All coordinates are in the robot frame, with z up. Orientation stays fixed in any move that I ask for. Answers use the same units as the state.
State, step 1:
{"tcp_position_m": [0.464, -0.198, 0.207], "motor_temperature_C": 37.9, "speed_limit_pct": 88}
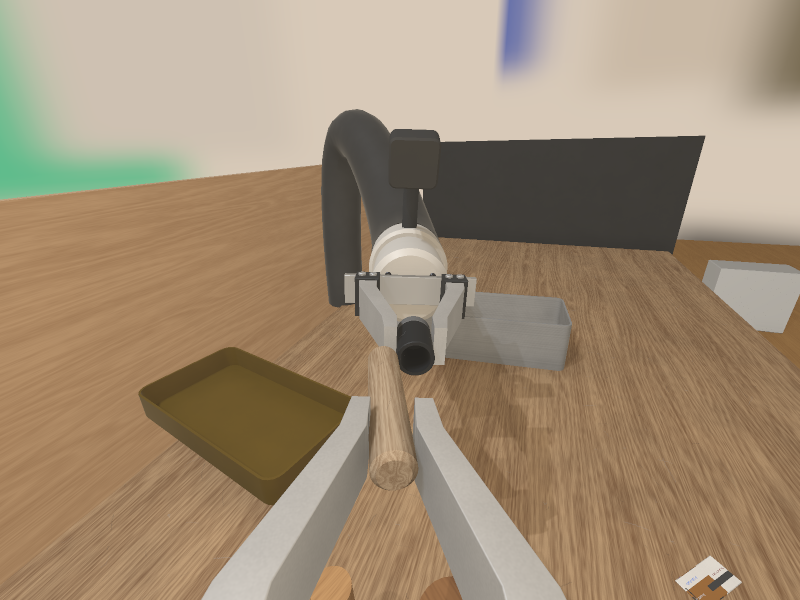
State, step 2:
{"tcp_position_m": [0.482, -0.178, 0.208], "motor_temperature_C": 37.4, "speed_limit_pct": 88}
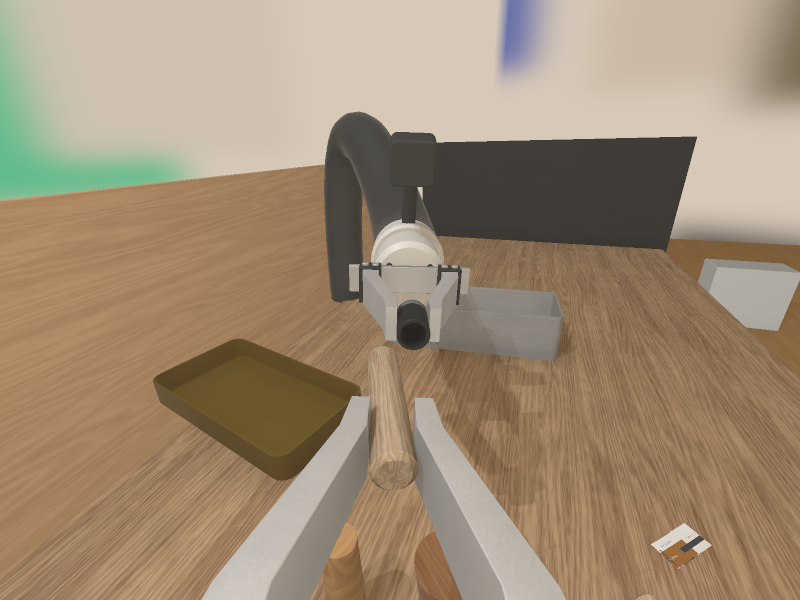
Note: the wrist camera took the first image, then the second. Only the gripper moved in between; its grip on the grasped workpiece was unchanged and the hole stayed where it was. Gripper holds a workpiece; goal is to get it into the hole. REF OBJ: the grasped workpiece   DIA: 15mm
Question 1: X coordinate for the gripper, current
0.482
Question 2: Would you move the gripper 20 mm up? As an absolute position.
[0.482, -0.178, 0.228]
